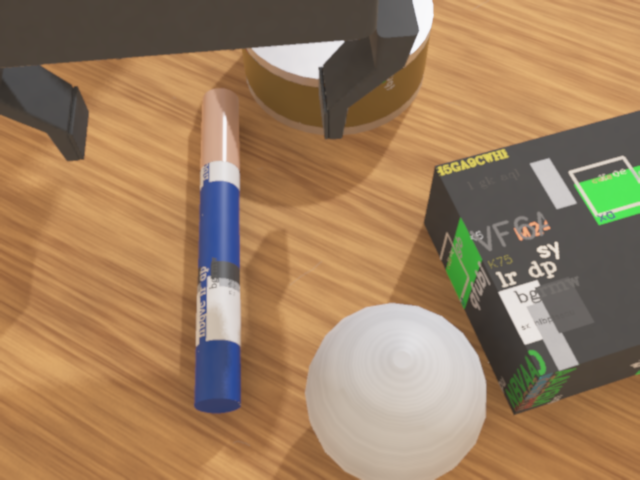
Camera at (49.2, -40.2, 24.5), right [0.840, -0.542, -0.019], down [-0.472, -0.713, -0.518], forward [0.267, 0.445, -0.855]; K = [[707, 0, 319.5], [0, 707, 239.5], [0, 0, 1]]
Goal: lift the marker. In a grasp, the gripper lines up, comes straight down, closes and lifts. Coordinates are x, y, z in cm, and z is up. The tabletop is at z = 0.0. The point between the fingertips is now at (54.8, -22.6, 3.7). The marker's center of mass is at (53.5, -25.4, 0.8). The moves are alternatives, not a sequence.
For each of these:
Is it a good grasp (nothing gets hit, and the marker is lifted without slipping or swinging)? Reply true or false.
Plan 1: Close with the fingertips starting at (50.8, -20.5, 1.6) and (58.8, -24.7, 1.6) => false
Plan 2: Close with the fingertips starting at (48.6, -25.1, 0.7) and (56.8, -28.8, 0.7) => true
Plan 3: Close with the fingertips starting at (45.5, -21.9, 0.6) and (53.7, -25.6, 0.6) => false
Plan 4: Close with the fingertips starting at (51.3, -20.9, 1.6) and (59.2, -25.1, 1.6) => false
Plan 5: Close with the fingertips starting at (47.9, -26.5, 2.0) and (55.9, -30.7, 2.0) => false
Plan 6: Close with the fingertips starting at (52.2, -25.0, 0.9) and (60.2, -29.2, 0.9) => false
